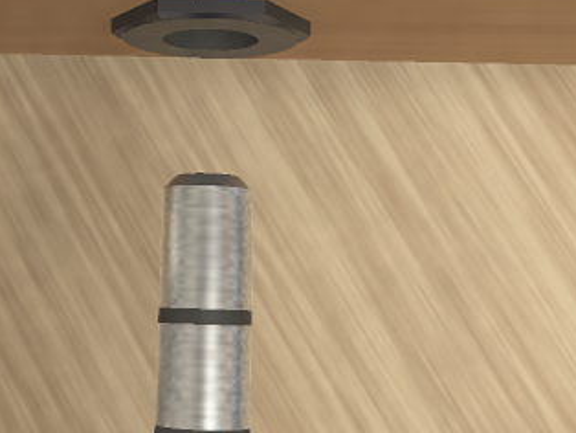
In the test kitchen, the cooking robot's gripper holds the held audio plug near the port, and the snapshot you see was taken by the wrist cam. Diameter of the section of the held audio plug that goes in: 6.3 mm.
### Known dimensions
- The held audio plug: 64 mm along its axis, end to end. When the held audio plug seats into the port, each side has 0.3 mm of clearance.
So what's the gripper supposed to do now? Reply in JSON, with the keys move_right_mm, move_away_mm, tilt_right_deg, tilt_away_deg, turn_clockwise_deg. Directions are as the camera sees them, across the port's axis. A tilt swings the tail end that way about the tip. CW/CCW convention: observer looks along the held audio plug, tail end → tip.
{"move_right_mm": 0.0, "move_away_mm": 0.0, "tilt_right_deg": 0, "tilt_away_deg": 0, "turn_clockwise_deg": 0}
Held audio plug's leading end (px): [208, 176]
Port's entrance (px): [210, 39]
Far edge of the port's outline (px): [210, 49]
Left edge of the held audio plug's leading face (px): [176, 175]
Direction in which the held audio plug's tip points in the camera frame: [0.03, -0.96, 0.27]
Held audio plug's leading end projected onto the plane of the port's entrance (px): [210, 39]
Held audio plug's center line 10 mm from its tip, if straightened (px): [205, 324]
